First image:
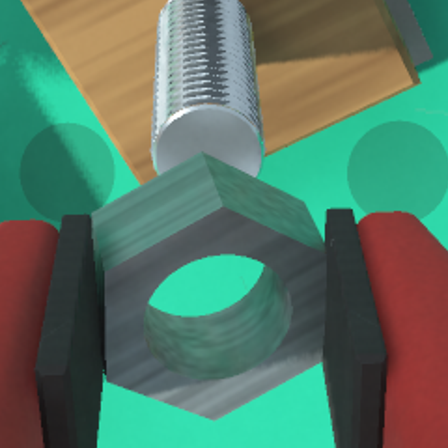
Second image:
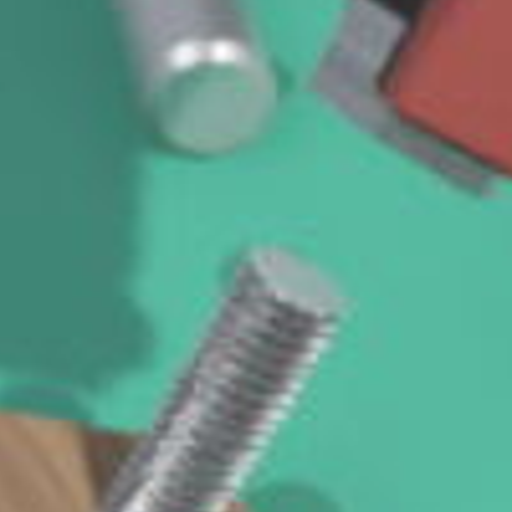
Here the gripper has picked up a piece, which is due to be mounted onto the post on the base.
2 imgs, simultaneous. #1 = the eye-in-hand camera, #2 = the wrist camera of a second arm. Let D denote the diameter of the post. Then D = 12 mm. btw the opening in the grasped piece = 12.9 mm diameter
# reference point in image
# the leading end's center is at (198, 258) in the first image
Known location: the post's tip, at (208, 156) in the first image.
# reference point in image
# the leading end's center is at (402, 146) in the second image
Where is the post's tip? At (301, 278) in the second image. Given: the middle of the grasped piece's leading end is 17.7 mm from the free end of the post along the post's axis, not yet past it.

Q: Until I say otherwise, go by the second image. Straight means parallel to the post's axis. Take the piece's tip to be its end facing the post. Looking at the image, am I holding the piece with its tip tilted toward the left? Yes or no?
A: No
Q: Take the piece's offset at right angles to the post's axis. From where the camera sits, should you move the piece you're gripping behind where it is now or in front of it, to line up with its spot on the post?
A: Behind
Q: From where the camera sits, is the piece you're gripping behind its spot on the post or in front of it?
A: In front
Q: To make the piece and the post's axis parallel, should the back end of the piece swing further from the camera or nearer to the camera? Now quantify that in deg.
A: 9° nearer
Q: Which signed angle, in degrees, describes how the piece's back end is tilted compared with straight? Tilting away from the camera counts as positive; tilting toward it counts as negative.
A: +9°
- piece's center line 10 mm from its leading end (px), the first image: (218, 318)
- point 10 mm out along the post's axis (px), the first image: (210, 203)
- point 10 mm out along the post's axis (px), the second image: (349, 198)
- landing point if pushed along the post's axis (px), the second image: (314, 290)
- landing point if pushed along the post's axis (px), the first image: (196, 169)
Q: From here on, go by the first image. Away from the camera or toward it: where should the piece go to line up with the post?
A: Toward it
